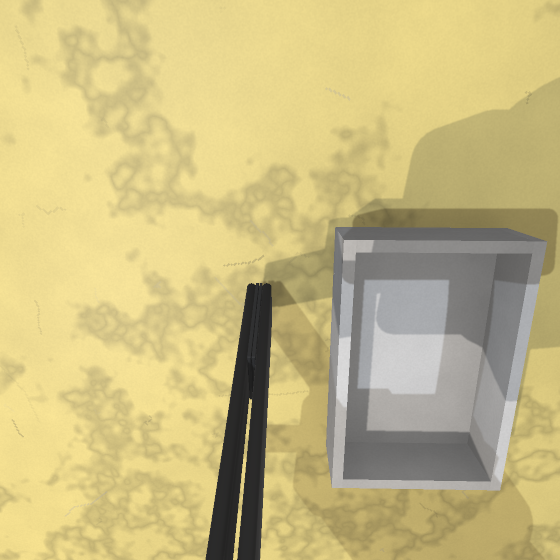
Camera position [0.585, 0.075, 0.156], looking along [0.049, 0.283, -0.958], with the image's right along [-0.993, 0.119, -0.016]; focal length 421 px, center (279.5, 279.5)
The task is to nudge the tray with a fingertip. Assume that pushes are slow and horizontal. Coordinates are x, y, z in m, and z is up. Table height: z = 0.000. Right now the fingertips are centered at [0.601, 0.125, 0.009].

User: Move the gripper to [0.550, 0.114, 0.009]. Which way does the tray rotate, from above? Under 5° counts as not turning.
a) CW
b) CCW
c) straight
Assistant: a
